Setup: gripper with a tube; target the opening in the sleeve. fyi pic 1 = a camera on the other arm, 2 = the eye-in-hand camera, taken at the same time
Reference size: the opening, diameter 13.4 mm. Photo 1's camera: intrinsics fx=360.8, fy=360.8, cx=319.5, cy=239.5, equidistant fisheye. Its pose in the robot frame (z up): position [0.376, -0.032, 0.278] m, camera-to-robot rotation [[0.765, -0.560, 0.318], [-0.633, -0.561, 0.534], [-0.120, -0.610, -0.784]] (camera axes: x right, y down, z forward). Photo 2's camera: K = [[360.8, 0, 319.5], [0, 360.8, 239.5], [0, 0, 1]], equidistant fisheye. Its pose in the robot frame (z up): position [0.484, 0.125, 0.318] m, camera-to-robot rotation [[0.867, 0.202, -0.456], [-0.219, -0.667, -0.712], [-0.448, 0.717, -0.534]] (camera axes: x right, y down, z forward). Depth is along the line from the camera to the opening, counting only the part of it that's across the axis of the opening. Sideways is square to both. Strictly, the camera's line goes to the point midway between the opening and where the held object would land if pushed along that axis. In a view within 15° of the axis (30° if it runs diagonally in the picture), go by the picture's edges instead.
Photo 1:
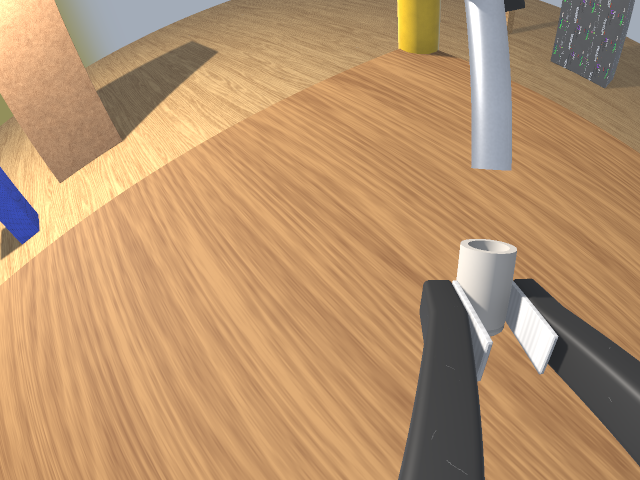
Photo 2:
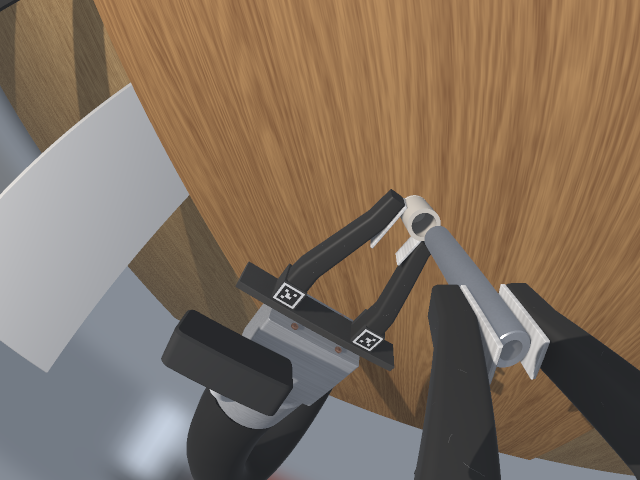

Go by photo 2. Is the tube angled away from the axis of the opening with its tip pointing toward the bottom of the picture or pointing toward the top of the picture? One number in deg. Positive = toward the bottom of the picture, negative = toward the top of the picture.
0.9
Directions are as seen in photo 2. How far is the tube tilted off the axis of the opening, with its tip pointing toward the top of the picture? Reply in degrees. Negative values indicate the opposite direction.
-0.9
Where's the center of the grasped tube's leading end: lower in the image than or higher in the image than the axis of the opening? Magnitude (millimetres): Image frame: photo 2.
higher, 2 mm
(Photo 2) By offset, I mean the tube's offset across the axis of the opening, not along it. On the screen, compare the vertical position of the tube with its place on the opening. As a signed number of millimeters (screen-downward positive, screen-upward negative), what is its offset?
-2 mm
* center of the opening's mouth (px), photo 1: (488, 245)
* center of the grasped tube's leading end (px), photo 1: (491, 169)
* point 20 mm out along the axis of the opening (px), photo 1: (494, 179)
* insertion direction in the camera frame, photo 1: [0.00, 0.97, 0.24]
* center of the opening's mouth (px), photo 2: (424, 225)
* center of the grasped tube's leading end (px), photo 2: (437, 238)
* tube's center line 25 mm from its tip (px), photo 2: (453, 261)
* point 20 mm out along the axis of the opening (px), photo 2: (434, 239)
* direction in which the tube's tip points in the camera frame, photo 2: [0.04, -0.36, 0.93]
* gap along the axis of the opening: 23 mm
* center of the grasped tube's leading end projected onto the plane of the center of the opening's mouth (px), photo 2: (425, 221)
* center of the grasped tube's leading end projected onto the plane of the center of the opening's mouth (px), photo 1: (485, 244)
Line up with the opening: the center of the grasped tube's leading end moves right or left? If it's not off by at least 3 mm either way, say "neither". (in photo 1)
neither
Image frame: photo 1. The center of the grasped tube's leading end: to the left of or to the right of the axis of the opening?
left
